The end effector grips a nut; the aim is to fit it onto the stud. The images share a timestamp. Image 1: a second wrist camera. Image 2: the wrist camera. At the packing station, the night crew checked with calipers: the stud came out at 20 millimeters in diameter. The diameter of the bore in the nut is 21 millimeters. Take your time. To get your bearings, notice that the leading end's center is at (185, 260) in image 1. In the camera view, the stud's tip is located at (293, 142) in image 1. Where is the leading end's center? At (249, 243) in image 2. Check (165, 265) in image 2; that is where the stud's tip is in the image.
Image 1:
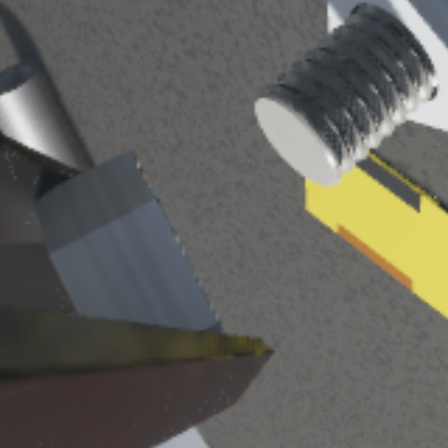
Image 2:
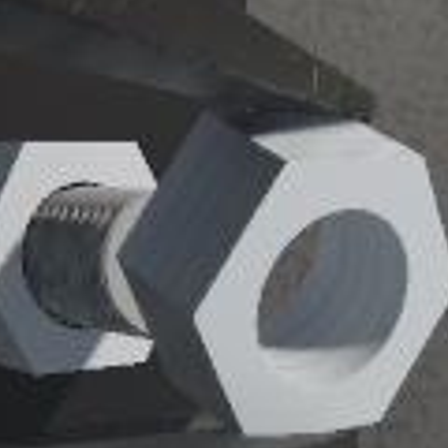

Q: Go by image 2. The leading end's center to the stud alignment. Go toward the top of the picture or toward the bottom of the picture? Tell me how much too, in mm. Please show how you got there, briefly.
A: Leading end at (249, 243), stud at (165, 265)
Gap along the axis ≈ 27.5 mm
Pushed straight on, it lands at (137, 233)
Its miss has a component of 28.7 px toward the top of the picture
Scale that way ≈ 7.79 px/mm
Offset = 28.7 / 7.79 = 3.7 mm
Answer: 3.7 mm down

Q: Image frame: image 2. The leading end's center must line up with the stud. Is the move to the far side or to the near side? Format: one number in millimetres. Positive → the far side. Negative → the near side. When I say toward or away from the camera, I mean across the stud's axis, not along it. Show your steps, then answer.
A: Image 2: leading end at (249, 243), stud at (165, 265)
Image 1: leading end at (185, 260), stud at (293, 142)
Let g be the gap along the axis, d the offset away from image 2's camera, and s the offset downward in image 2
s ≈ -3.7 mm
In image 2 it looks 9.7 mm out along the axis: 0.5 g + 0.86 d + 0.02 s = 9.7
In image 1 it looks 24.0 mm out along the axis: 0.94 g + 0.31 d + 0.11 s = 24.0
Solving: g = 27.5 mm, d = -4.6 mm
Answer: 4.6

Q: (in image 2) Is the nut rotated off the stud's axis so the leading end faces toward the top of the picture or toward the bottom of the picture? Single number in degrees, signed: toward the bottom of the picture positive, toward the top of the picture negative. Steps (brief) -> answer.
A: Leading end at (249, 243)
10 mm back along its center line: (298, 276)
If it were straight, that would be at (298, 247)
The difference has a component of 28.6 px toward the bottom of the picture
At about 9.12 px/mm, that's 28.6 / 9.12 = 3.1 mm
Its tail end leans asin(3.1 / 10) = 18° that way, so its leading end points toward the top of the picture
Answer: -18

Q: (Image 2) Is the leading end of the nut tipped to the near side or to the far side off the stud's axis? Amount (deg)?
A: 4 degrees to the near side

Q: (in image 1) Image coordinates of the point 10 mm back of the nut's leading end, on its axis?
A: (127, 290)

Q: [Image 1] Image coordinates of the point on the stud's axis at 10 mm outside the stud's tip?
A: (250, 182)

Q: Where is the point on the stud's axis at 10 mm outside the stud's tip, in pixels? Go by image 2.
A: (204, 270)

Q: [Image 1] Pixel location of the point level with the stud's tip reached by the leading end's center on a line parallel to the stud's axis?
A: (310, 143)

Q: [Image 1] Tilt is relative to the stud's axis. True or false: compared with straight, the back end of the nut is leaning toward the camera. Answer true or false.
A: false

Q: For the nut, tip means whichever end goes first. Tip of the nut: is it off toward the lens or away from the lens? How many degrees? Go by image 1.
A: Toward the lens, 10°
